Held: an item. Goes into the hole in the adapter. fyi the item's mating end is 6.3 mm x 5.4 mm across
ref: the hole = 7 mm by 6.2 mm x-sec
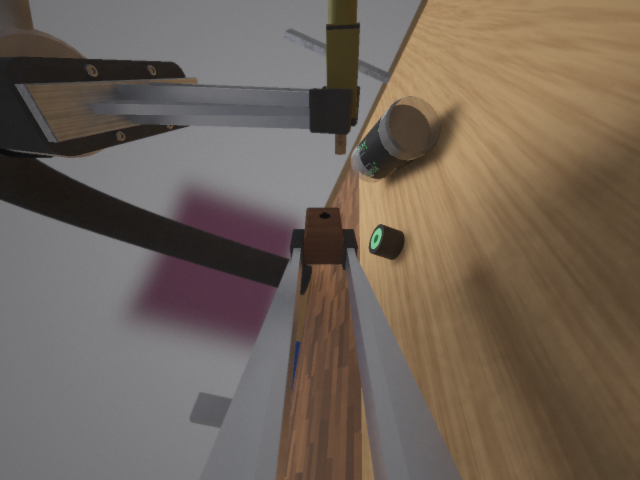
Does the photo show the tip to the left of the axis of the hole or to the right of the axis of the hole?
Right
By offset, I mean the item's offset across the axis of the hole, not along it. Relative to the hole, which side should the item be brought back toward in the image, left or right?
Left
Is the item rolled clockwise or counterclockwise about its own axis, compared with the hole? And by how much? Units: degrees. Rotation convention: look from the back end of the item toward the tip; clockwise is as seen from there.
Hard to tell from this view: probably between 22 degrees clockwise and 14 degrees counterclockwise. I'd look again from closer, or from another side.
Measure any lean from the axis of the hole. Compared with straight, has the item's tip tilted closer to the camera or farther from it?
Closer to the camera.
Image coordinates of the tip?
(340, 153)
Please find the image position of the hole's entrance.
(325, 215)
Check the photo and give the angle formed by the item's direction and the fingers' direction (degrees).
88
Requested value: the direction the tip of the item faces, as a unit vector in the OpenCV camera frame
[0.03, 0.85, 0.52]
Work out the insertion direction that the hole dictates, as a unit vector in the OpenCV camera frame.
[0.01, 0.83, 0.56]
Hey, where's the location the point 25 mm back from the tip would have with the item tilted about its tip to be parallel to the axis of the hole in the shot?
(343, 93)
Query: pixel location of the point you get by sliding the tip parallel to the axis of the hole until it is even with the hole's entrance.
(337, 216)
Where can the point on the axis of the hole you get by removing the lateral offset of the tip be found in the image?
(325, 153)
